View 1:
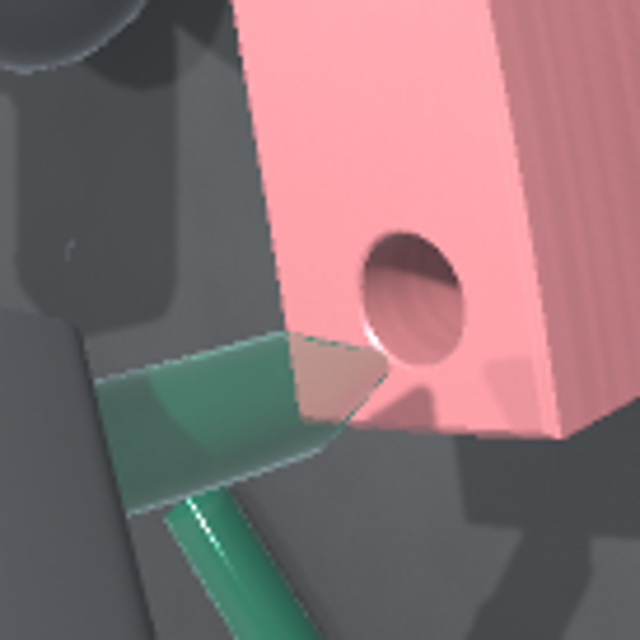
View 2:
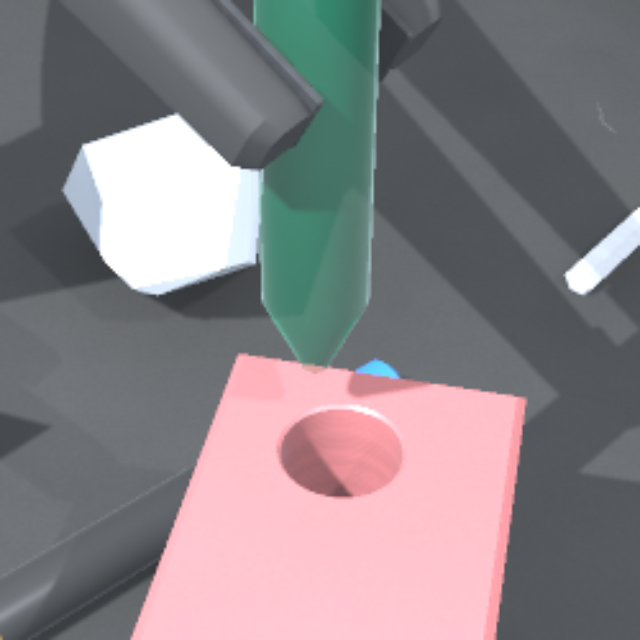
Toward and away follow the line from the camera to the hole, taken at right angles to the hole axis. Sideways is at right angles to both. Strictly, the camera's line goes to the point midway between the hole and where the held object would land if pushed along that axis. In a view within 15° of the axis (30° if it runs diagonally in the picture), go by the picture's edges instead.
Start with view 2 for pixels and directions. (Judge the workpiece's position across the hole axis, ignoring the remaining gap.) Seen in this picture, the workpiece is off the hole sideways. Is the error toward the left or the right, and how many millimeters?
Toward the left, 3.5 mm
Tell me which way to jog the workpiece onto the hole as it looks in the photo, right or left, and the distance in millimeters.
Right, 3.5 millimeters
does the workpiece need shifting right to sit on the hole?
yes
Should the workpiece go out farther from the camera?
No
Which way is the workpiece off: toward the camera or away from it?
Away from the camera, 4.5 mm.
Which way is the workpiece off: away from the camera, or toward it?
away
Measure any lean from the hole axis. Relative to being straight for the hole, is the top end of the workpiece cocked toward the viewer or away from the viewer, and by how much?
Toward the viewer, 2°
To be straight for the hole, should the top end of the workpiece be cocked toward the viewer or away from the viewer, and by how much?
Away from the viewer, 2°
